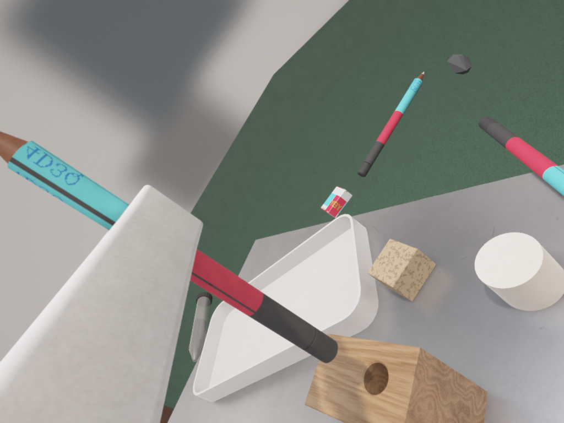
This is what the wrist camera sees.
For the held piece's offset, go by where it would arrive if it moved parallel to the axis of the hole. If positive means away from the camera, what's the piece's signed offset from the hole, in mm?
-2.1 mm

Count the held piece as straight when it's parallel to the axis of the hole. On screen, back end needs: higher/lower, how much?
Lower, 3°
